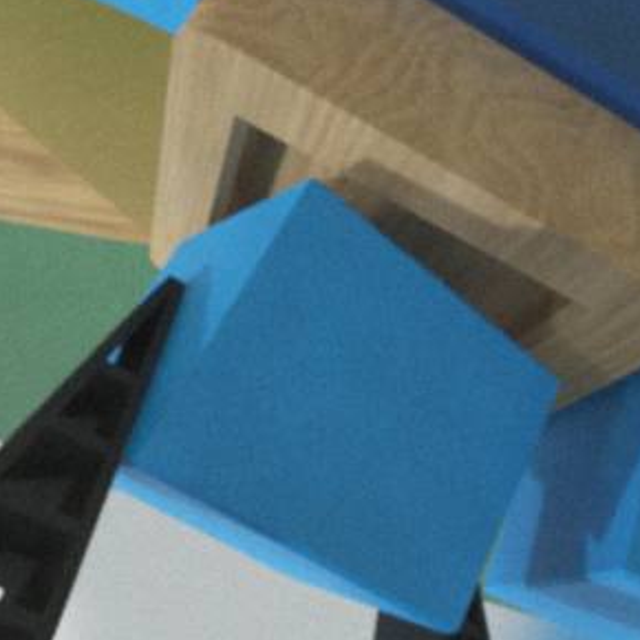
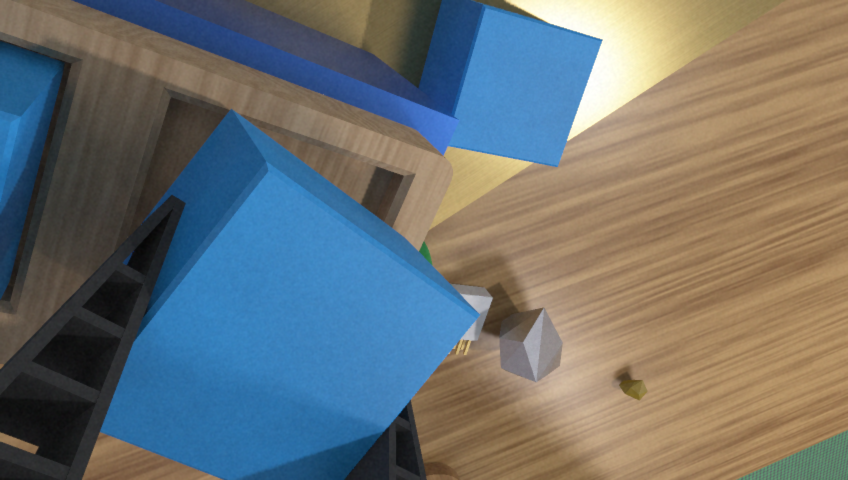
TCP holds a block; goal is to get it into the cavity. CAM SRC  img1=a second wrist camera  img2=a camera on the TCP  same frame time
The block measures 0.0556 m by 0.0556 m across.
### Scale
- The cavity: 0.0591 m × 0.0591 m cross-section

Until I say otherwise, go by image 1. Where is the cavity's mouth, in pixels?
[367, 290]
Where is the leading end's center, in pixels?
[362, 304]
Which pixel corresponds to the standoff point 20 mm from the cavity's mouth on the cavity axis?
[324, 381]
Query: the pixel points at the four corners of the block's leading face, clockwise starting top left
[189, 239], [317, 178], [555, 375], [392, 383]
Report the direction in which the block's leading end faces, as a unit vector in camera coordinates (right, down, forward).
[0.39, -0.83, 0.40]
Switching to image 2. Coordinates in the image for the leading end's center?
[255, 265]
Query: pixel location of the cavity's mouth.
[257, 248]
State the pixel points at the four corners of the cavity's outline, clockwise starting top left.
[170, 99], [406, 178], [324, 364], [101, 323]
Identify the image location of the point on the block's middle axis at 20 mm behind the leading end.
[269, 301]
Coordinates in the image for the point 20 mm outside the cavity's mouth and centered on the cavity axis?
[265, 287]
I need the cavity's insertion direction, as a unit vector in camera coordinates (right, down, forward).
[-0.30, -0.42, 0.85]
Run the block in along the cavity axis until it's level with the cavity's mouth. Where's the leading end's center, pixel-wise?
[253, 257]
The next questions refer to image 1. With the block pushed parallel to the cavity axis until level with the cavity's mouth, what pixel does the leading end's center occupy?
[371, 285]
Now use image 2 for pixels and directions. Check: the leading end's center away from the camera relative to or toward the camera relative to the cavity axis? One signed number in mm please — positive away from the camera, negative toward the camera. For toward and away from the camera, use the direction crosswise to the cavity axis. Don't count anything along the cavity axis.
2.3
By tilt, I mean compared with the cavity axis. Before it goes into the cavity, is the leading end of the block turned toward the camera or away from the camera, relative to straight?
away
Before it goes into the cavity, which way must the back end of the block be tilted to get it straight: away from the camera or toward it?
The back end must be tilted 3° away from the camera.
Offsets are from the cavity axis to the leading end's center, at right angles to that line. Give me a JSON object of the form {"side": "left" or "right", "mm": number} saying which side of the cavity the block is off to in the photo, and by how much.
{"side": "left", "mm": 1.3}
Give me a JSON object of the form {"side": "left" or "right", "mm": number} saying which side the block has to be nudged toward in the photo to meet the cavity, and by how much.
{"side": "right", "mm": 1.3}
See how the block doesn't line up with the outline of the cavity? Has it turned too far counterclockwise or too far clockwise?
clockwise
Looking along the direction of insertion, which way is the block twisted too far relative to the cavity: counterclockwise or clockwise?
clockwise
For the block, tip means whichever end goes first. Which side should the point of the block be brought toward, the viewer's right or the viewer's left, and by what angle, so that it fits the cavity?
The viewer's right, 5°
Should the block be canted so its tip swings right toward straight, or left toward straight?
Right
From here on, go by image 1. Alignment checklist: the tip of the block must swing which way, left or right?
left
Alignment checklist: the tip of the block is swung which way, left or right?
right
